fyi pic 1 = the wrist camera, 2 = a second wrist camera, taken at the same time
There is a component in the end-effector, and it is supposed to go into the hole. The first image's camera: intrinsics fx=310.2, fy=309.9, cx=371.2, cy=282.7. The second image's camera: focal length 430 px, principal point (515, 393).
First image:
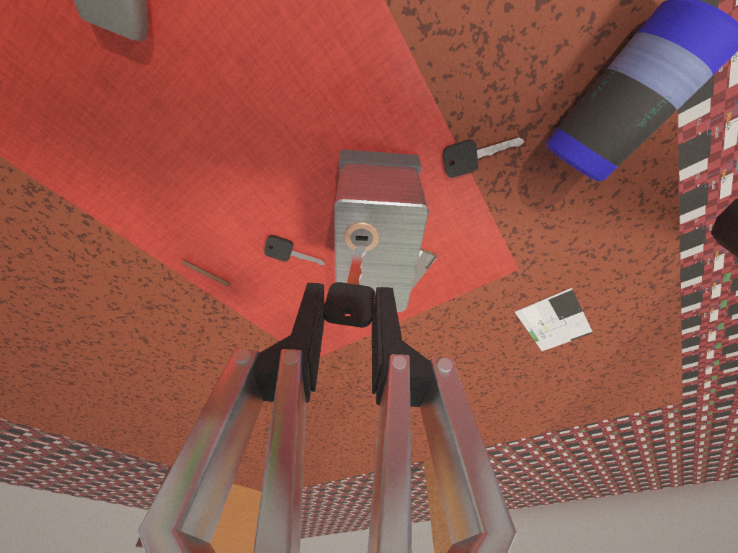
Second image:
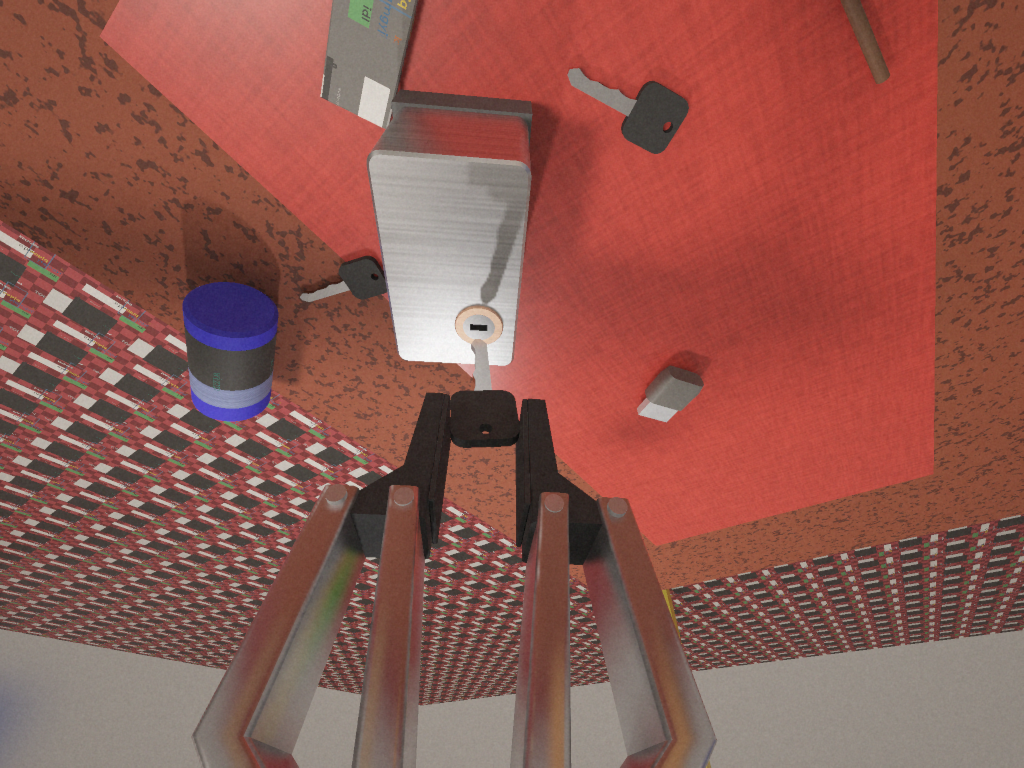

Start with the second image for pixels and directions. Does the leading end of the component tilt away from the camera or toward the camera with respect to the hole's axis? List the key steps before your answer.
If it were straight, the component would be seen about 40° from end-on
It's seen about 37° from end-on
Its tail end leans 40 - 37 = 3° toward the camera, so its leading end points away from the camera
Answer: away
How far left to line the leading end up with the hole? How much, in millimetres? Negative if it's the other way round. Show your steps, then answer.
Leading end at (477, 341), hole at (478, 327)
Gap along the axis ≈ 8.5 mm
Pushed straight in, it lands at (478, 327)
Its miss has a component of 0.0 px left
Scale that way ≈ 2.58 px/mm
Offset = 0.0 / 2.58 = 0.0 mm
Answer: 0.0
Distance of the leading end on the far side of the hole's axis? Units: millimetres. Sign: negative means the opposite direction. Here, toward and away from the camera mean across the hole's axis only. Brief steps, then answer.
The second image: leading end at (477, 341), hole at (478, 327)
The first image: leading end at (361, 247), hole at (361, 238)
Let g be the gap along the axis, d the offset away from the second image's camera, and s the offset to the right in the second image
s ≈ 0.0 mm
In the second image it looks 5.2 mm out along the axis: 0.62 g + 0.78 d = 5.2
In the first image it looks 4.9 mm out along the axis: 0.57 g - 0.82 d - 0.07 s = 4.9
Solving: g = 8.5 mm, d = -0.1 mm
Answer: -0.1
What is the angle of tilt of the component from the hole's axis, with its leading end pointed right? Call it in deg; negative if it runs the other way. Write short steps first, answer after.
Leading end at (477, 341)
30 mm back along its center line: (482, 397)
If it were straight, that would be at (472, 400)
The difference has a component of 9.8 px right
At about 3.07 px/mm, that's 9.8 / 3.07 = 3.2 mm
Its tail end leans asin(3.2 / 30) = 6° that way, so its leading end points left
Answer: -6
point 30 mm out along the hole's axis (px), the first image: (360, 274)
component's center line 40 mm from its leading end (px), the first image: (349, 305)
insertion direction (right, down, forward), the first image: [-0.01, -0.68, 0.73]
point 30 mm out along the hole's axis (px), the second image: (473, 382)
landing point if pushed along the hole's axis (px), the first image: (361, 238)
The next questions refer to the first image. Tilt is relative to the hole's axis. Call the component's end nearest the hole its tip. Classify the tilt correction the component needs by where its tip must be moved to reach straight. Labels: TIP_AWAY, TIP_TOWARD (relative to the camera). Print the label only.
TIP_AWAY
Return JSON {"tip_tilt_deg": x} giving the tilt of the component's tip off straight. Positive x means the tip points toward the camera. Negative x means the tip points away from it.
{"tip_tilt_deg": 3}
